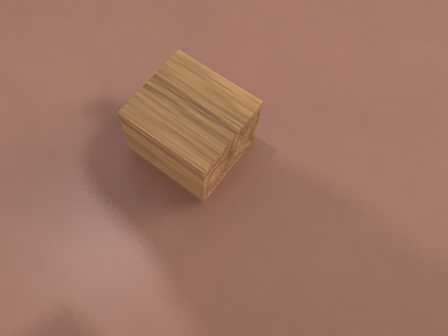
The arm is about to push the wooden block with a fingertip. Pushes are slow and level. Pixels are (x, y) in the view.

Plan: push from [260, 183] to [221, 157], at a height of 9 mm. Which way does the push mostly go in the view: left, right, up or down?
left

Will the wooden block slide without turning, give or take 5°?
Yes.
